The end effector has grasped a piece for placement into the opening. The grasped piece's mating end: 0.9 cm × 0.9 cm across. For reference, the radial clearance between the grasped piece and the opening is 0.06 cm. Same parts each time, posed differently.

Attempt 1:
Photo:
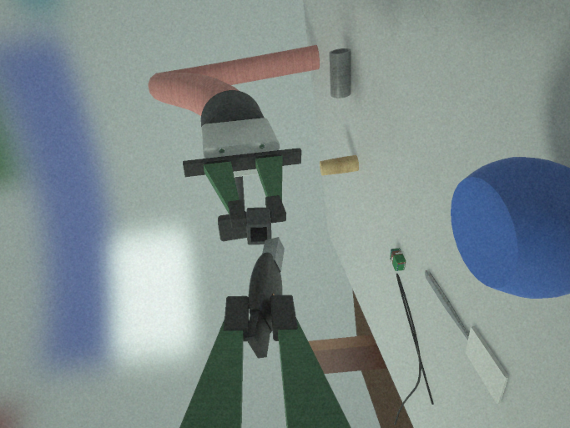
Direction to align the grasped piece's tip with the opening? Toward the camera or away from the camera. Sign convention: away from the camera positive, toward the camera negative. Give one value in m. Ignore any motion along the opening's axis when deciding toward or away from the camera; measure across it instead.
-0.0018

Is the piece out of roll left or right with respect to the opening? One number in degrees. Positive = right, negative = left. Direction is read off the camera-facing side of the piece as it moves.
-22

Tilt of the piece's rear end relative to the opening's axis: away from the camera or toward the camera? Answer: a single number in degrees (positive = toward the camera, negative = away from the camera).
-4

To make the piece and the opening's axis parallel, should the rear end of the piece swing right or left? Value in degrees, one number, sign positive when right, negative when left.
10

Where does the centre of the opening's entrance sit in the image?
(259, 234)

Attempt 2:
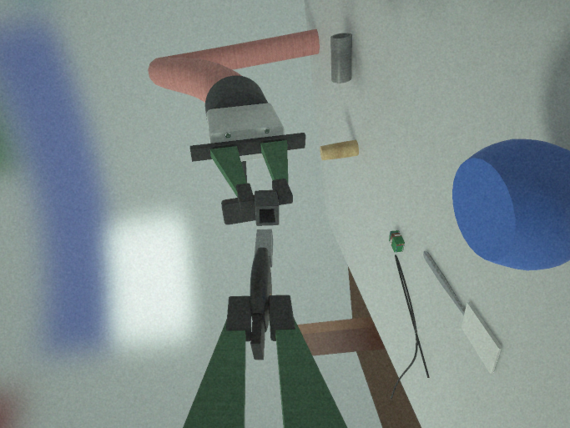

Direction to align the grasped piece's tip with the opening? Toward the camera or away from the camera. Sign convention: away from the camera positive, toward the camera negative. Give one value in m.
0.0008

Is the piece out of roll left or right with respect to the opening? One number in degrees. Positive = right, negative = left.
-5

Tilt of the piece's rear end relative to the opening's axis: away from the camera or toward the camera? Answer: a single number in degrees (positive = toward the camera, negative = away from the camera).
-10

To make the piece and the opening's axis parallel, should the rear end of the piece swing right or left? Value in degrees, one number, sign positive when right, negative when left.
6

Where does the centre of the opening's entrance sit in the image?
(267, 216)

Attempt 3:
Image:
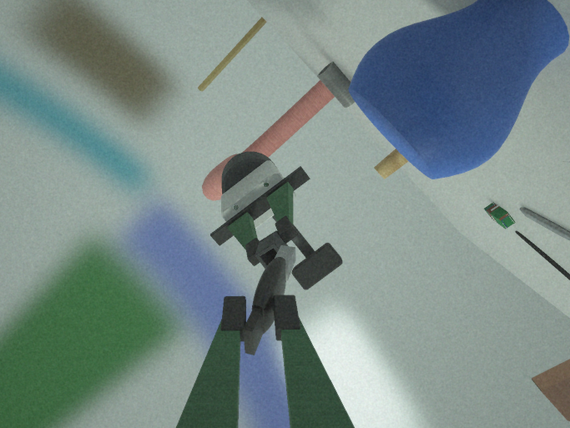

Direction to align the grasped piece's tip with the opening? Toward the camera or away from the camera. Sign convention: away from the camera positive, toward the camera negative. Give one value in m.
0.0080

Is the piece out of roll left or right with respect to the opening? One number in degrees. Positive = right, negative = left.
35

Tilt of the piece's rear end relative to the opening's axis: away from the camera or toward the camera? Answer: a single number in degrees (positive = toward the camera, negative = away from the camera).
-11

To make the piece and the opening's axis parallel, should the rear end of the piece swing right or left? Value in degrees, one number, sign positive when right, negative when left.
11

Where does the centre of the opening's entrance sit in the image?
(271, 258)

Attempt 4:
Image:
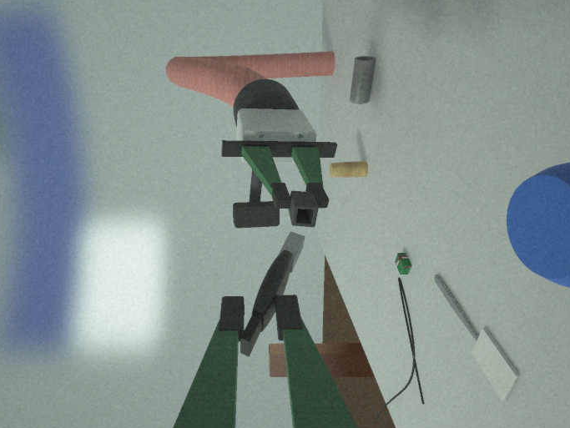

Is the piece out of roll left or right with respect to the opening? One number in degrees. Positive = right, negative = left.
-1

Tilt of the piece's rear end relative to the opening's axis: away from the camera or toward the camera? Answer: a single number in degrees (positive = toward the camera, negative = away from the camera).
-6

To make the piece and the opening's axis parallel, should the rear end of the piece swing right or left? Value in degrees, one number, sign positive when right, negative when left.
27

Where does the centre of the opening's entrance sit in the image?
(305, 216)

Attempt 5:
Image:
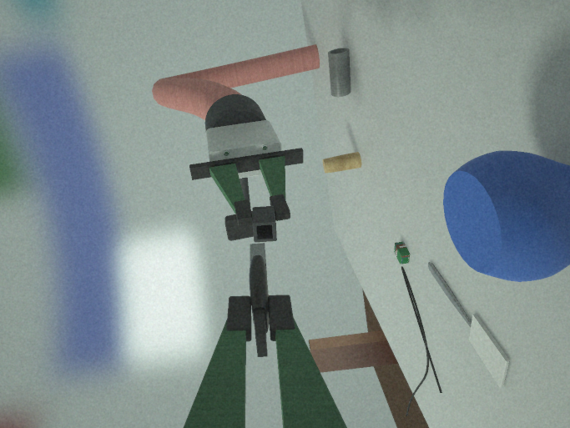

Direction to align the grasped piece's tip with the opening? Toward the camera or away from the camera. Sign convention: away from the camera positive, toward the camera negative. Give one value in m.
-0.0002

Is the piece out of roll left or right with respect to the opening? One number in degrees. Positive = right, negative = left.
-1

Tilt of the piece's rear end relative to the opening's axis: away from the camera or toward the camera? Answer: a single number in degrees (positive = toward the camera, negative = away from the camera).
0

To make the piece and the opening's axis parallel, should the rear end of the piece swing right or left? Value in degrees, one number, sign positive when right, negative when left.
0

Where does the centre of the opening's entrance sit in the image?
(264, 232)
